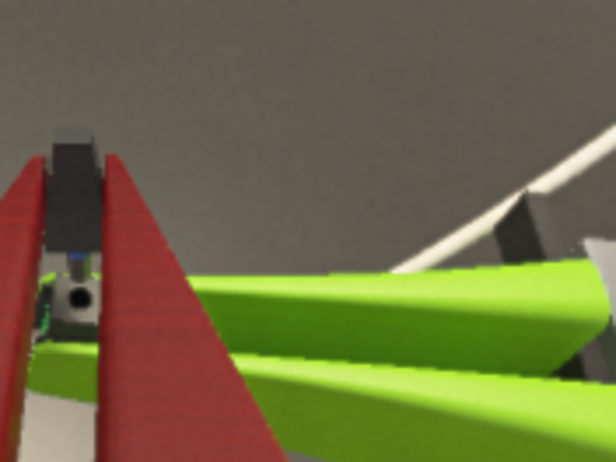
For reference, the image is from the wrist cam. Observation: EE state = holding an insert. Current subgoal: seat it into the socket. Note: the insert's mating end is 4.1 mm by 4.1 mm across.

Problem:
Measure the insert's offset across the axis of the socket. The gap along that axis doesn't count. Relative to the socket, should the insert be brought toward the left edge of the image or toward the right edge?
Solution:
It should be brought toward the right edge.
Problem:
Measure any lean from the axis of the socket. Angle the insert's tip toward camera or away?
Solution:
away
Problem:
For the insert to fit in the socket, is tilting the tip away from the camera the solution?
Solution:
Yes
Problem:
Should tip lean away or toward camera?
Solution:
away
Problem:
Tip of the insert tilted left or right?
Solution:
Right
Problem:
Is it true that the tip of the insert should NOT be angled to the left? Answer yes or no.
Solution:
no
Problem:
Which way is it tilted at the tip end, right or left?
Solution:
right
